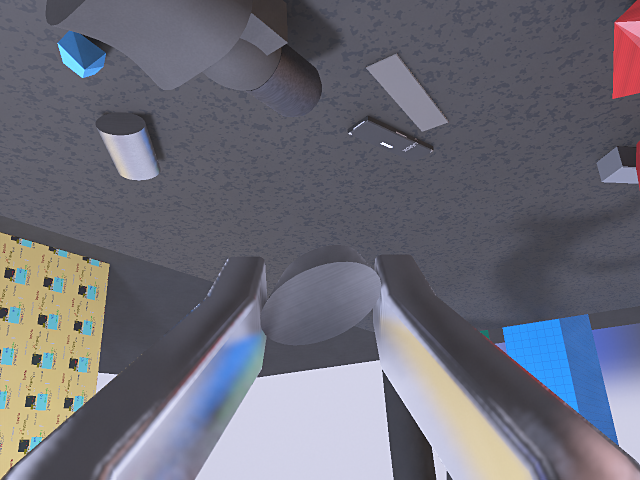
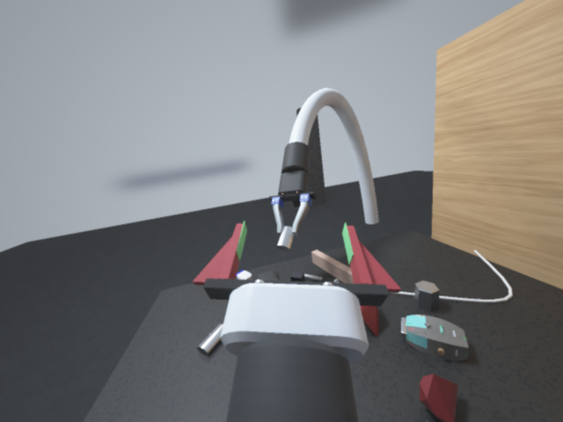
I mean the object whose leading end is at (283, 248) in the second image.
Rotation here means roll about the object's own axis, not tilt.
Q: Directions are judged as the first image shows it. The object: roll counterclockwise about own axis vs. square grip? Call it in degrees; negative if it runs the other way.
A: 23

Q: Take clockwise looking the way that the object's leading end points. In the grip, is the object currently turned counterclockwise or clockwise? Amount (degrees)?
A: Counterclockwise, 23 degrees

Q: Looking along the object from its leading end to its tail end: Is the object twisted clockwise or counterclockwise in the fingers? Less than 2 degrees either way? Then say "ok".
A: Clockwise

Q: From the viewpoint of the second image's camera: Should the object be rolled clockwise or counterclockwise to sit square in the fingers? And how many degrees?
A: Counterclockwise, 23 degrees
